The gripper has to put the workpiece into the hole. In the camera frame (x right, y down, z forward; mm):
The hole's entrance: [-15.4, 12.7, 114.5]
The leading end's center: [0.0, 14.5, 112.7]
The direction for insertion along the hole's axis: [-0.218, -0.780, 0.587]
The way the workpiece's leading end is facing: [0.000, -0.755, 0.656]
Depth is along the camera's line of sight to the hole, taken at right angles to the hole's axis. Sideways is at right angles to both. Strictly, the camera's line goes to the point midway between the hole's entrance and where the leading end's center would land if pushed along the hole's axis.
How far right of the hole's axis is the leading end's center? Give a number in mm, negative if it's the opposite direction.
14.5
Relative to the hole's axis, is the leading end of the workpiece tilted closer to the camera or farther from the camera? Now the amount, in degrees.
Farther, 5°
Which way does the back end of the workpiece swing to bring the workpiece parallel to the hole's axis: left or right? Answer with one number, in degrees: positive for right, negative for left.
12
